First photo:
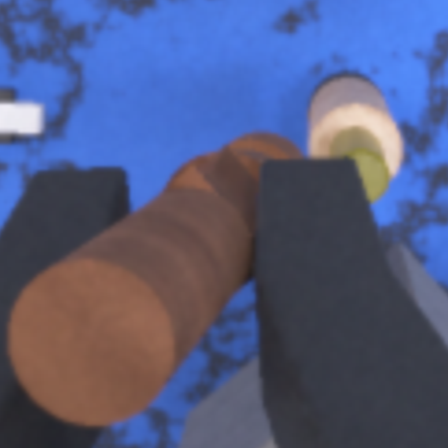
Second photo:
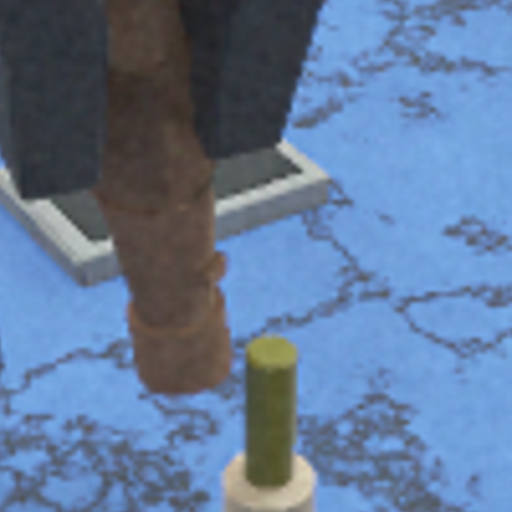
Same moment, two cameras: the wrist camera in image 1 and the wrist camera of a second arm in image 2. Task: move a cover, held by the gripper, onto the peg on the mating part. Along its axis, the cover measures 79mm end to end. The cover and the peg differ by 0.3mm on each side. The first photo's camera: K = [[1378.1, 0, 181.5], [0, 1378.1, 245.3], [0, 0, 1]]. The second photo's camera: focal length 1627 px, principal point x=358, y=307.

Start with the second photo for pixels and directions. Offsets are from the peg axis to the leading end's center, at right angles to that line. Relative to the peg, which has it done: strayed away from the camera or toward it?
toward
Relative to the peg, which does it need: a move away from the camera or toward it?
away
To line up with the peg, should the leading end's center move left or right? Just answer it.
right
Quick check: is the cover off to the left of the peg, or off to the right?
It's off to the left.
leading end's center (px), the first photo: x=262, y=181
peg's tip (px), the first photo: x=360, y=178
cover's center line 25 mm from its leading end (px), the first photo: x=227, y=214
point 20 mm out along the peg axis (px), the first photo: x=367, y=209
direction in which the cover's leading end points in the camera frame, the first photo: [0.20, -0.18, 0.96]
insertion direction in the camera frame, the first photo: [0.09, -0.21, 0.97]
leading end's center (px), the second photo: x=185, y=367
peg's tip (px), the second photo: x=271, y=349
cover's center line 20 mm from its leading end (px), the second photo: x=163, y=236
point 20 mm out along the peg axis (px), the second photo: x=273, y=219
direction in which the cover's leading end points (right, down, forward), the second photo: [0.06, 0.79, 0.61]
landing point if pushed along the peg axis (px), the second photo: x=185, y=372
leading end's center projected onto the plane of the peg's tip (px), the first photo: x=262, y=180
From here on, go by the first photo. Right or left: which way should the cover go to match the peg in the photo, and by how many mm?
Right, 11.7 mm
